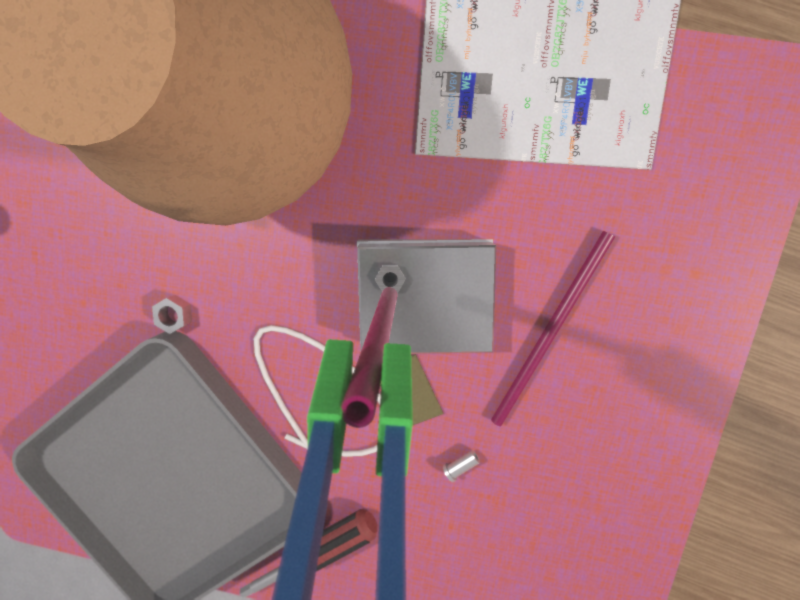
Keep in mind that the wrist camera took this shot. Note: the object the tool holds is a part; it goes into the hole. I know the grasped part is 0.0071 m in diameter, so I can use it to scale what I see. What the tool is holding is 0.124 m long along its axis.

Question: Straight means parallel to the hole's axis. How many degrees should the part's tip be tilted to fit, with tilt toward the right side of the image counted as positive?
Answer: -3°
